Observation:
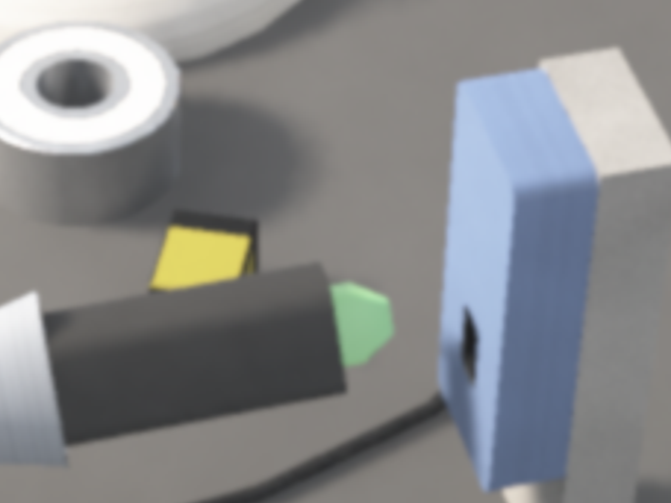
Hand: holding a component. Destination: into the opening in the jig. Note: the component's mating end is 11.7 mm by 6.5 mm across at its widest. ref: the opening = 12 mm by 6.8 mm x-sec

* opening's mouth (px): x=469, y=346
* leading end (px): x=390, y=316
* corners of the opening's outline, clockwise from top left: x=465, y=302, x=478, y=333, x=474, y=389, x=460, y=358
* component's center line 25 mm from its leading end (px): x=229, y=346
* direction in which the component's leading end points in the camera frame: [0.98, -0.18, 0.10]
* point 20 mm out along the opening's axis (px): x=342, y=369
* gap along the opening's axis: 9.9 mm
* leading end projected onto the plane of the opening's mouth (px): x=451, y=305
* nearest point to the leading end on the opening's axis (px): x=407, y=357
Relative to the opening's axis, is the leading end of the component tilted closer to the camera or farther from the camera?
closer
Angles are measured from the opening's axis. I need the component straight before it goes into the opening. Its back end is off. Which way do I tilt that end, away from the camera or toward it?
Toward the camera.
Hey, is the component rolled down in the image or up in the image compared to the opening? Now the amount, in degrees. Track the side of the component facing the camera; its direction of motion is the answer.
25° up
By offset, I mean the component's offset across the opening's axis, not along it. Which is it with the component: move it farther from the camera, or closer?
Move it closer to the camera, 6.5 mm.
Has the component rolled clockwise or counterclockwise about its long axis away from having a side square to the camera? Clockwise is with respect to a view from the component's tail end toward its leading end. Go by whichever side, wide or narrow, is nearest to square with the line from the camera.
clockwise
